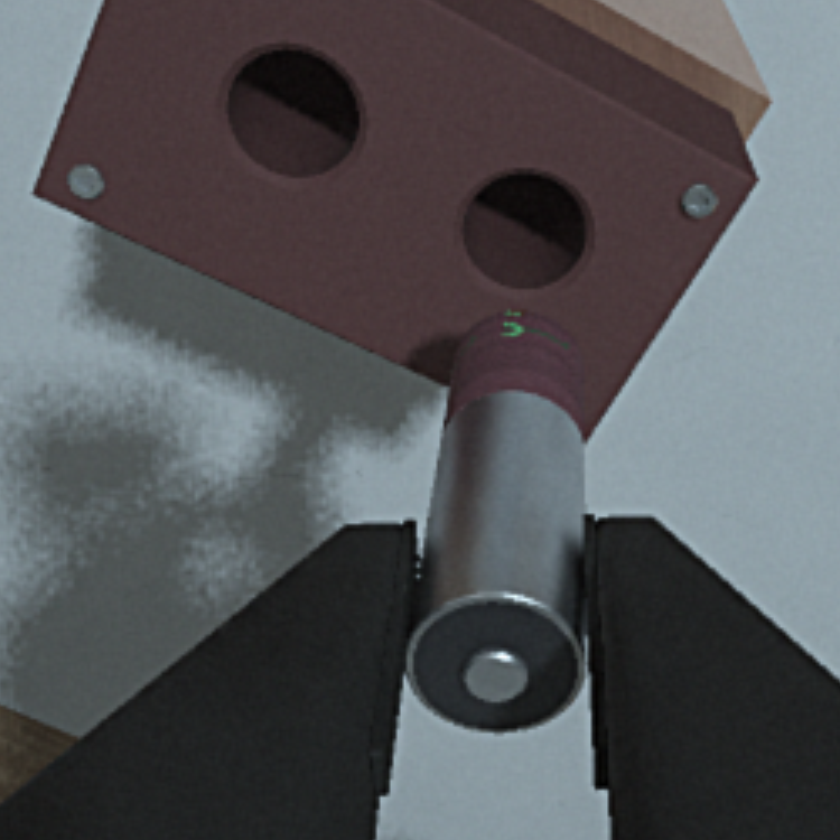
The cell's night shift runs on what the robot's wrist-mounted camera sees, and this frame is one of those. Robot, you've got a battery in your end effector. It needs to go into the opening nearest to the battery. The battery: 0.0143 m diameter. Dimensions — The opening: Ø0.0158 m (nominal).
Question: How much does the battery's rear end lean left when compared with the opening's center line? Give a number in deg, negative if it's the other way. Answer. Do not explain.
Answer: 1
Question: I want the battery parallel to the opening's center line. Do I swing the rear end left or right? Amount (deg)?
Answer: 1 degree right
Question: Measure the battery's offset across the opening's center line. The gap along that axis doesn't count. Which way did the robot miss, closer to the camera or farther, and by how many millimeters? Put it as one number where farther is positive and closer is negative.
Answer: +4 mm
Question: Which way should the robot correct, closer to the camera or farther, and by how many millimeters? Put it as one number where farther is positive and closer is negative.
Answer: -4 mm
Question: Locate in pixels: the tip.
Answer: (519, 367)
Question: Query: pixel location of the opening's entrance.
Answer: (524, 236)
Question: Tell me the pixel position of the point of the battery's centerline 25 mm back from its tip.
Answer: (509, 492)
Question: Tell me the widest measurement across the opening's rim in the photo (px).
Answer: 125
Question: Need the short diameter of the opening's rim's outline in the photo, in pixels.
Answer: 116
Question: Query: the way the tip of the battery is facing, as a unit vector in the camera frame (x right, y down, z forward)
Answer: [0.00, -0.51, 0.86]
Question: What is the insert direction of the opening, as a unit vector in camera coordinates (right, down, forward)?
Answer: [-0.02, -0.52, 0.85]
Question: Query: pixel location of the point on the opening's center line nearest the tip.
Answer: (521, 334)
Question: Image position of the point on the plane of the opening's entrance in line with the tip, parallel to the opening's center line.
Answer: (522, 265)
